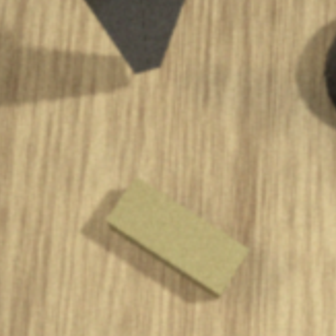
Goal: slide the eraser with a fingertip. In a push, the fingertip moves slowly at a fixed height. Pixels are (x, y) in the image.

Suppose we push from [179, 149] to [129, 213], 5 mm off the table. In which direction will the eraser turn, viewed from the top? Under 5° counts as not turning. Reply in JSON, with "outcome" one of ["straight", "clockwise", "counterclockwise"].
{"outcome": "counterclockwise"}
